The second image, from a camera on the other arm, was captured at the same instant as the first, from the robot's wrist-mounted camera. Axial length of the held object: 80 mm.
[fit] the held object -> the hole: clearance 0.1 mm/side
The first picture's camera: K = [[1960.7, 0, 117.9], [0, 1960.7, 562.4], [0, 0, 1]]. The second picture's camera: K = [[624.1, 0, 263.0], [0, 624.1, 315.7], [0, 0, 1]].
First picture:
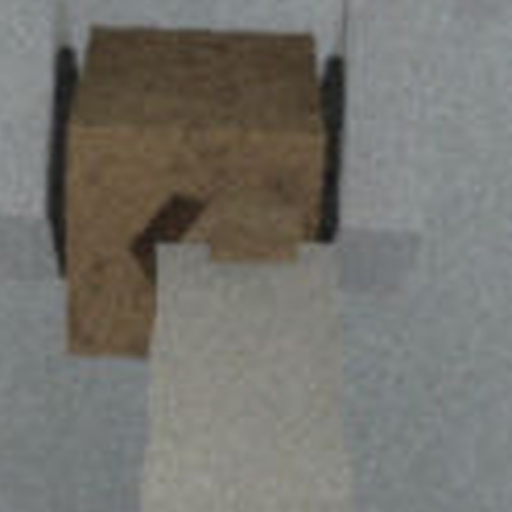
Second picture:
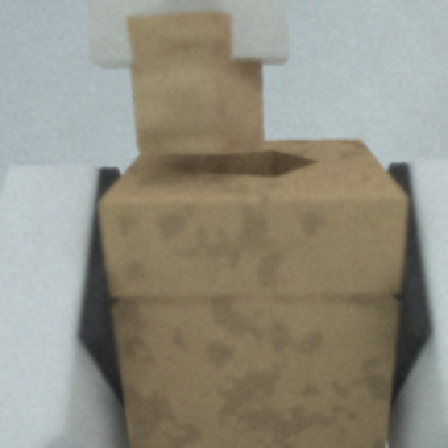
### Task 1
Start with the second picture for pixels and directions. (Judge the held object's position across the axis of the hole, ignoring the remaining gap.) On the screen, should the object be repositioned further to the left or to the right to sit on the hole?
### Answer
It should be repositioned further to the right.

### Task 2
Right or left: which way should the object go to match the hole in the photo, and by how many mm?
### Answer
Right, 5 mm

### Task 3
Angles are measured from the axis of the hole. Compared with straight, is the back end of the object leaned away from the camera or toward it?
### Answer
Away from the camera

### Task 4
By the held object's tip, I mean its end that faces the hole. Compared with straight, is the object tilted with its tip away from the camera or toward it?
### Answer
It's tilted with its tip toward the camera.

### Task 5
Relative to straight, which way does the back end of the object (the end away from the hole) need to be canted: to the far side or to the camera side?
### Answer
Camera side

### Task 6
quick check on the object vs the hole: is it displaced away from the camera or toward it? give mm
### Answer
toward the camera, 2 mm
